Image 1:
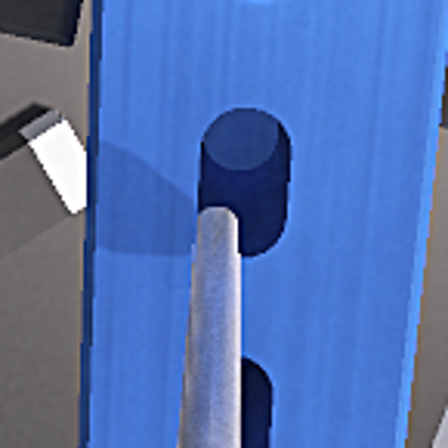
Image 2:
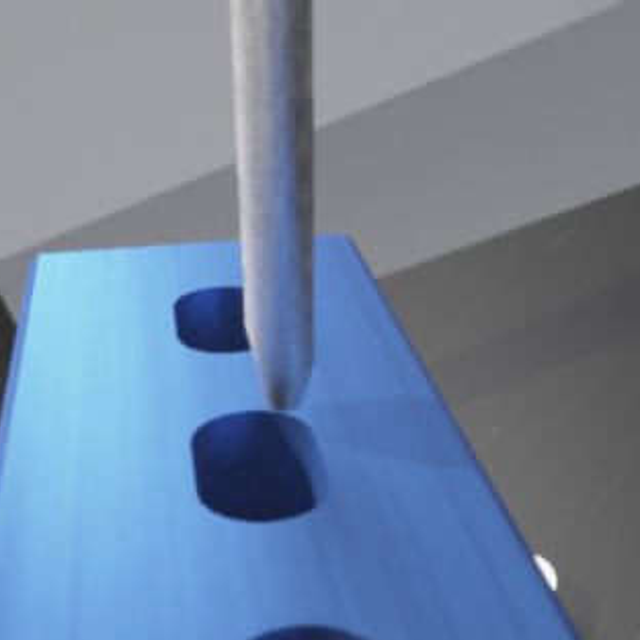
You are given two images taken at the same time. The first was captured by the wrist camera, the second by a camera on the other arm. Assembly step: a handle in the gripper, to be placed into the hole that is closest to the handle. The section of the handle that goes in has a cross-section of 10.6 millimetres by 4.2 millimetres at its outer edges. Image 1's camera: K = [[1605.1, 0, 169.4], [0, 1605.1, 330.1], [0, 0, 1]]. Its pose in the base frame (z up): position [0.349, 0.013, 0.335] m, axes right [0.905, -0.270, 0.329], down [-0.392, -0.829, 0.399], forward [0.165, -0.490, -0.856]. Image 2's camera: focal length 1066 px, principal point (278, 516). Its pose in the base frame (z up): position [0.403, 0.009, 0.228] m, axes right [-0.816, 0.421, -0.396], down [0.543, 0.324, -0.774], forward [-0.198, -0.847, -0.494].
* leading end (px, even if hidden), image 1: (215, 246)
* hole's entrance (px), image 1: (243, 184)
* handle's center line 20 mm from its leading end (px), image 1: (212, 315)
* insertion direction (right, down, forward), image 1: [0.04, -0.35, 0.94]
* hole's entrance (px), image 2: (257, 461)
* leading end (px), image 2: (280, 391)
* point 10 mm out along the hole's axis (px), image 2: (251, 327)
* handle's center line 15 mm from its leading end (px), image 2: (274, 184)
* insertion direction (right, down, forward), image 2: [0.03, 0.84, 0.55]
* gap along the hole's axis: 2.3 mm
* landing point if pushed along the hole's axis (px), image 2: (281, 419)
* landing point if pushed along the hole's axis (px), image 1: (215, 239)
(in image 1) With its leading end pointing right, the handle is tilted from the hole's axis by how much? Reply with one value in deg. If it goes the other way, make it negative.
0.1
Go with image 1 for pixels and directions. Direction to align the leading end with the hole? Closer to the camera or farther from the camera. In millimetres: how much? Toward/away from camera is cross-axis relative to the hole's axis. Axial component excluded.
5.8 mm closer
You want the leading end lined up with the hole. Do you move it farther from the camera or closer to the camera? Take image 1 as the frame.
closer
